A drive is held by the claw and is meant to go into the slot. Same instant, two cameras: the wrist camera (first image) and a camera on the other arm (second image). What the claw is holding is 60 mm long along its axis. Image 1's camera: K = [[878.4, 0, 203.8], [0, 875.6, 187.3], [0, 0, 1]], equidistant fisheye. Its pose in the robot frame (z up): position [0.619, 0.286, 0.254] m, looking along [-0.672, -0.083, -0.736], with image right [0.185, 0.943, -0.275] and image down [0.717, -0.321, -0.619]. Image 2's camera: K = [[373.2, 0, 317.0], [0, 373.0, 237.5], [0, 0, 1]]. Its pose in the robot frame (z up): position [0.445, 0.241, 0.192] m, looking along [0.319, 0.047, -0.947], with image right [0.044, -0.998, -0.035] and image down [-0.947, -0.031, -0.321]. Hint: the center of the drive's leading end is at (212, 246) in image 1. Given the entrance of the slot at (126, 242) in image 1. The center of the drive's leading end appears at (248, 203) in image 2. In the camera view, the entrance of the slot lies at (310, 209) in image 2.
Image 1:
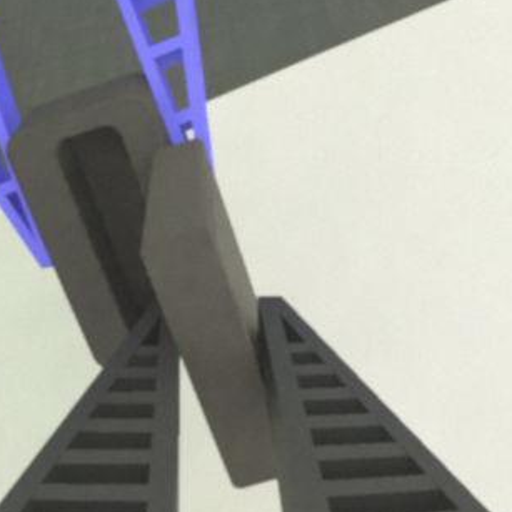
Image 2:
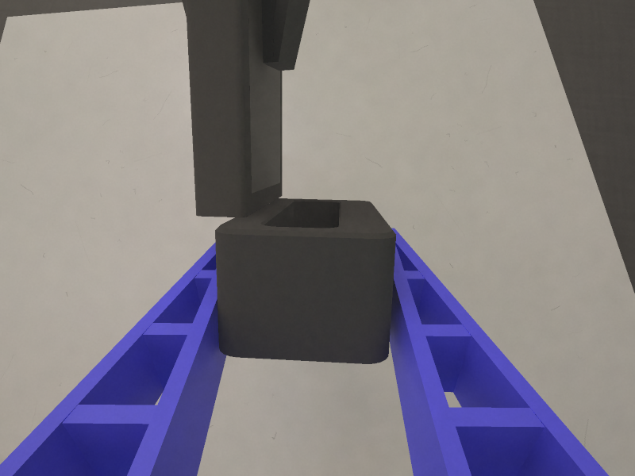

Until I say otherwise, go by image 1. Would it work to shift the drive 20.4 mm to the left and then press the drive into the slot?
Yes. It's already straight, so go ahead.
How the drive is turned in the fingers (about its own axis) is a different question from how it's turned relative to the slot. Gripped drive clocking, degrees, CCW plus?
+18°
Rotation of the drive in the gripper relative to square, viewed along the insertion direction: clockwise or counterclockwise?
Counterclockwise
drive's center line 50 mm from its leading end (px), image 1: (219, 343)
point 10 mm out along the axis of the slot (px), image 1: (123, 258)
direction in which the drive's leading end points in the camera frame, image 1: [-0.02, -0.30, 0.95]
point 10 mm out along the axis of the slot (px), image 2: (311, 173)
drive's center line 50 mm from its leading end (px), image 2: (245, 18)
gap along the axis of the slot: 0.5 mm
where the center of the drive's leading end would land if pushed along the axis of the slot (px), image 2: (248, 205)
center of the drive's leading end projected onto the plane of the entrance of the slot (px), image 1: (212, 245)
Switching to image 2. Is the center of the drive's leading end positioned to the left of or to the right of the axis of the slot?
left
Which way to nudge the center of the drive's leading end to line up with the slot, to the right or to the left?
right
